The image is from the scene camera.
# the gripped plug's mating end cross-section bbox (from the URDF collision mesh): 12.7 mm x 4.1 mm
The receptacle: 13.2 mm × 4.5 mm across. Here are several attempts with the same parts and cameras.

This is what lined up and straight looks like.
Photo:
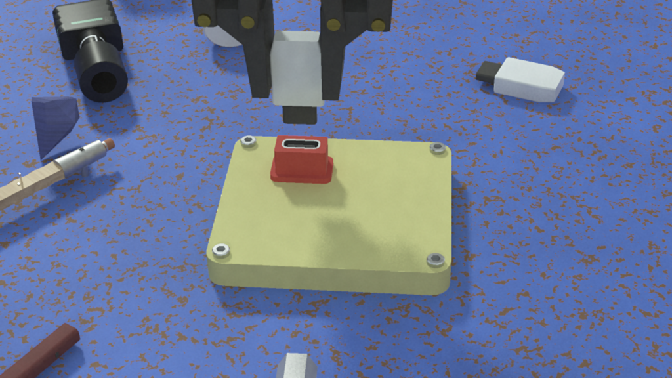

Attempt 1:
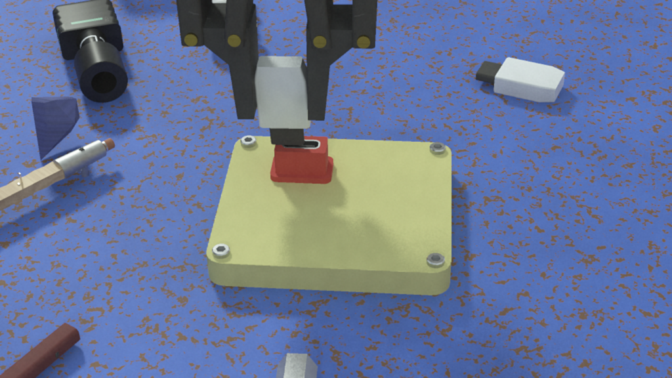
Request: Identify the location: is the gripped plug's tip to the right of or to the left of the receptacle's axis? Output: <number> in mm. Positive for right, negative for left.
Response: -5.0
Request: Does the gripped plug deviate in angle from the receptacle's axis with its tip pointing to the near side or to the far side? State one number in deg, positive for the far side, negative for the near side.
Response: 2
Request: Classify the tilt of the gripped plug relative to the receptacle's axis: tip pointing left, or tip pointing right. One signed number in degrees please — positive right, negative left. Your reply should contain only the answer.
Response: 2
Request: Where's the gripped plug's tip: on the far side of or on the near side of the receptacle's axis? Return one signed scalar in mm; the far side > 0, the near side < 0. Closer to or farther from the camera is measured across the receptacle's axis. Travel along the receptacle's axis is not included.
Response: 1.0

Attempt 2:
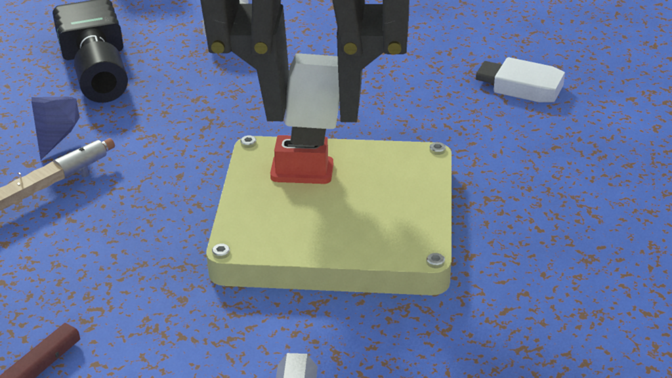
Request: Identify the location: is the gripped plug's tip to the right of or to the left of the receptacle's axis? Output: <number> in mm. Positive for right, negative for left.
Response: 2.3
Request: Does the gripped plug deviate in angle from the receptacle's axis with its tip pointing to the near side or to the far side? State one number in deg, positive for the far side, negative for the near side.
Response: 1
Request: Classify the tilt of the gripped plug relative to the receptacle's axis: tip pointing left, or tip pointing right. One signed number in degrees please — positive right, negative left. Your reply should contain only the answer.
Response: -8
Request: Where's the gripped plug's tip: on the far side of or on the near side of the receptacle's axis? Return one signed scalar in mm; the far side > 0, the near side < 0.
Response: -0.9

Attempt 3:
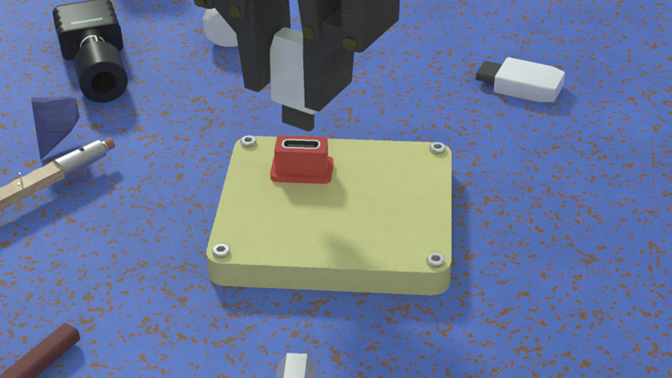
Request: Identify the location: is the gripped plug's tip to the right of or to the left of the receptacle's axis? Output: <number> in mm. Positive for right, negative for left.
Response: -0.8
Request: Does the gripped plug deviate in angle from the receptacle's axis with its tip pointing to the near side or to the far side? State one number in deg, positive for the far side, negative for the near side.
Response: -1
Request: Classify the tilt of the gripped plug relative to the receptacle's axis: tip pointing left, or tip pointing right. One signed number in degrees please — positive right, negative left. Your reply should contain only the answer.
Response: -2
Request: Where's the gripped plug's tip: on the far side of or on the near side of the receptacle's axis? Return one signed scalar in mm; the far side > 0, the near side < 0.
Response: -7.2

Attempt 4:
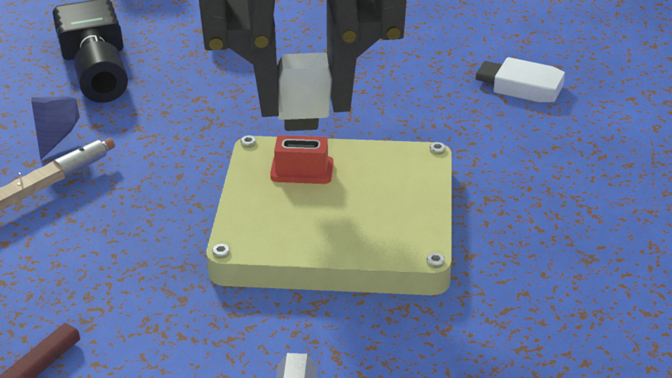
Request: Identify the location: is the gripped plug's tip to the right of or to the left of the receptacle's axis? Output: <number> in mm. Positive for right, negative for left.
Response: 0.3
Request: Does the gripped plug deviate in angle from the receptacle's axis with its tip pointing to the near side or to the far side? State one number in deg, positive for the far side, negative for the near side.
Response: 17
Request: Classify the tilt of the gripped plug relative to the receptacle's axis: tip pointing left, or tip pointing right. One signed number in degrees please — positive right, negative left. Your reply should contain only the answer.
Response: -4
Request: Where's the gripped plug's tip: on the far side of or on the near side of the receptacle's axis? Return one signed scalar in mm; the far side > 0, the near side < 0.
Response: -1.5

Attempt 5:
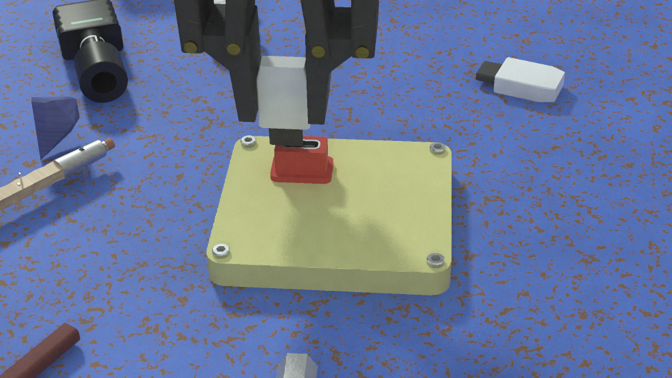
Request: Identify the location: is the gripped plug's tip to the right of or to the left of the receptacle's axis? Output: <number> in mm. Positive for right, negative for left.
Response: -5.6
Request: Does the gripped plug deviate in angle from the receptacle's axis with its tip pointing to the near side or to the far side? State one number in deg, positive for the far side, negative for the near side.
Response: 2
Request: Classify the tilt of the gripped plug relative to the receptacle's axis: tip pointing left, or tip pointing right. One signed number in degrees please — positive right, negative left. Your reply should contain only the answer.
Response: 0
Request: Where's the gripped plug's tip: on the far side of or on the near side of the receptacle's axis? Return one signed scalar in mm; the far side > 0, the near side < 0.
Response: 0.8

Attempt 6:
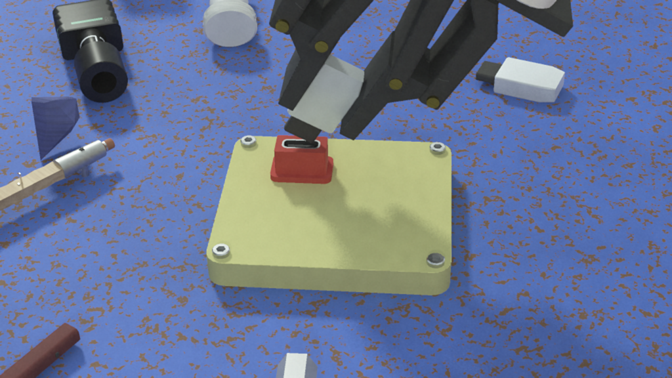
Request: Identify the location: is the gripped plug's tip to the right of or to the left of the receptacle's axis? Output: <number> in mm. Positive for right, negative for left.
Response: -0.7
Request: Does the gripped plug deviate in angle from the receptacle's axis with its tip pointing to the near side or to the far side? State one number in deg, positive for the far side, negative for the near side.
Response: 9
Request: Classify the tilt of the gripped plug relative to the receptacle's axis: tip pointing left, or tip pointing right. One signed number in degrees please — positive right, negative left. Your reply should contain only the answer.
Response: -29
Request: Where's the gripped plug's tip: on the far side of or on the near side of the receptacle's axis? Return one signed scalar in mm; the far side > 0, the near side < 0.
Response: 2.0

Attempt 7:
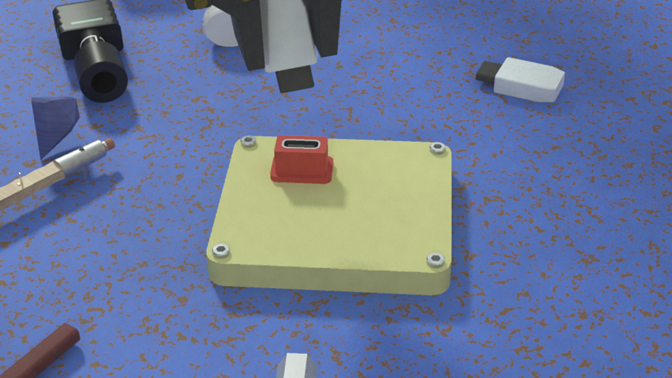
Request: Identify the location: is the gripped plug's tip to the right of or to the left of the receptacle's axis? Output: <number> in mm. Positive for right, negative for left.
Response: -0.6
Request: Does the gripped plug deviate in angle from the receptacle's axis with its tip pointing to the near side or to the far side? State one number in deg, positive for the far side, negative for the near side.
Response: -11
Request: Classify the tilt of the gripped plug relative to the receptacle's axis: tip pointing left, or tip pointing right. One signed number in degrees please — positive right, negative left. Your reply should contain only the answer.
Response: 10
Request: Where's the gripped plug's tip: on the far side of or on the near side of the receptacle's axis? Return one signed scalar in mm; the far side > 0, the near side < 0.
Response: -4.3
